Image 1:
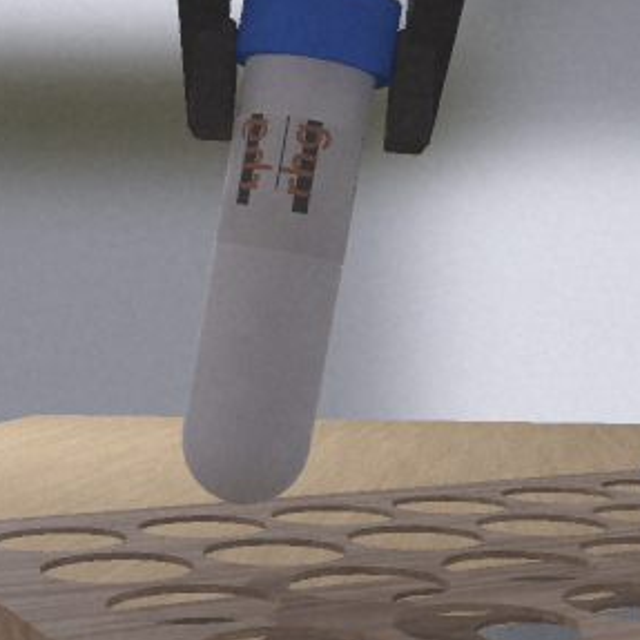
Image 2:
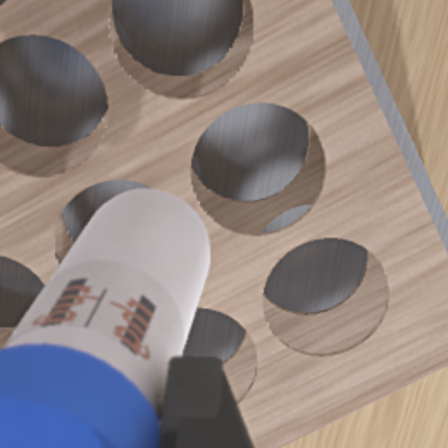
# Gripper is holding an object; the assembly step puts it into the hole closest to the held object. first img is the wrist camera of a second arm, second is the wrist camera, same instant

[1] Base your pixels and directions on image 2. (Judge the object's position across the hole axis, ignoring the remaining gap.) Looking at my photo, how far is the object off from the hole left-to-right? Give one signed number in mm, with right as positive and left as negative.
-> +7.5 mm
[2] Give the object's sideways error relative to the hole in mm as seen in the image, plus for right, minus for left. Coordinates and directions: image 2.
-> +7.5 mm
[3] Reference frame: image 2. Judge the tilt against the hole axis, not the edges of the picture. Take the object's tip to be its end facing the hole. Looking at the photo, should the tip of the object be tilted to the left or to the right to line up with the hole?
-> To the left.
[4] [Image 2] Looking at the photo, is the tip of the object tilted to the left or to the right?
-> To the right.
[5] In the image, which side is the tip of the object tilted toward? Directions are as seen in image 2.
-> Right
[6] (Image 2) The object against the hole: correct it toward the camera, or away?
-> away
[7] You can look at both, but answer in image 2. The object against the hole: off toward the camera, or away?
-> toward the camera
